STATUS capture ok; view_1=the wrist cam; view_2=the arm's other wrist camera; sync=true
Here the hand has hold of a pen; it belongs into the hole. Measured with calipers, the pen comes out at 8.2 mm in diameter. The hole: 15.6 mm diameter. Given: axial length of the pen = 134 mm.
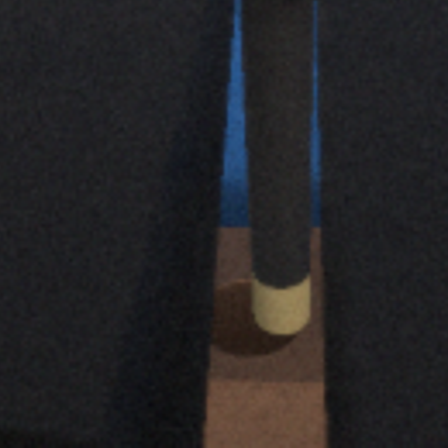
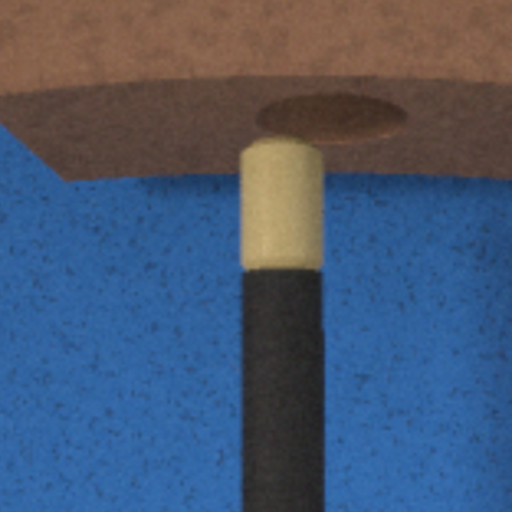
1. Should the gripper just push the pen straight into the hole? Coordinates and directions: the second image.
Not yet. Move the pen 5.0 mm to the right. Then slide it straight in.
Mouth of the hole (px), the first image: [249, 317]
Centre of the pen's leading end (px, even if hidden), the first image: [282, 316]
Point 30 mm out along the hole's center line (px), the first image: [242, 197]
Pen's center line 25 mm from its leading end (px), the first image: [280, 217]
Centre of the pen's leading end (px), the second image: [282, 146]
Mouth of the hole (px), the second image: [332, 120]
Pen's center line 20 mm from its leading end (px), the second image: [282, 340]
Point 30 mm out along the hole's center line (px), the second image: [332, 405]
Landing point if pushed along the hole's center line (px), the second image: [282, 113]
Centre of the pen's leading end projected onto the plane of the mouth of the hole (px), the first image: [282, 329]
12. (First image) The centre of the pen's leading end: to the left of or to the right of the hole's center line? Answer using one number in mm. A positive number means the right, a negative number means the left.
4.9
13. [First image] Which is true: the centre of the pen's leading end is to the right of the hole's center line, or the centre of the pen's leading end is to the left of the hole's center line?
Right
